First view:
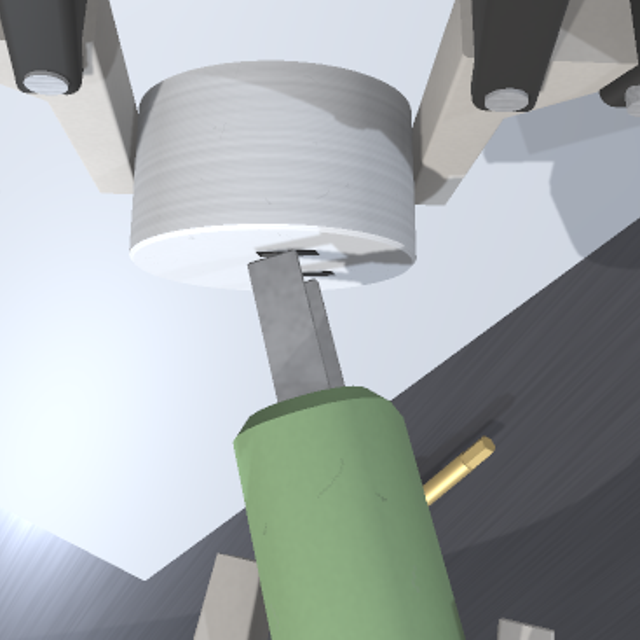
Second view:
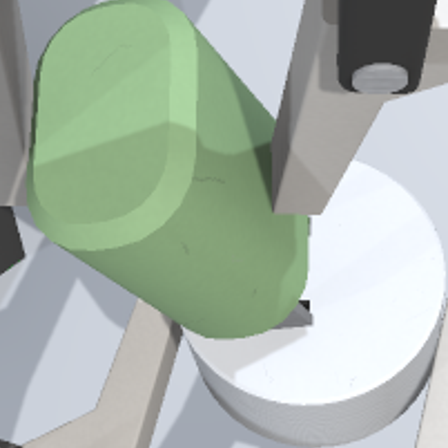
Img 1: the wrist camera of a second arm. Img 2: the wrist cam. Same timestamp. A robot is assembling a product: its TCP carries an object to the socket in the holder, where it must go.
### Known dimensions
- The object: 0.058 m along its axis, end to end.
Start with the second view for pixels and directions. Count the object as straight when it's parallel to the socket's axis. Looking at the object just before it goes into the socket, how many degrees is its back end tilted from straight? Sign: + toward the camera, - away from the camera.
+2°

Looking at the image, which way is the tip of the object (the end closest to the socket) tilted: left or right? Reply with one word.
right

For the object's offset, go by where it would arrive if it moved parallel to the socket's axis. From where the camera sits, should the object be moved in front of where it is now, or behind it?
behind

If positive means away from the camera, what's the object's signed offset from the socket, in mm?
-2 mm

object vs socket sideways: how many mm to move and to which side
1 mm, left

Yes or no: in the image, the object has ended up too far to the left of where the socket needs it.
No
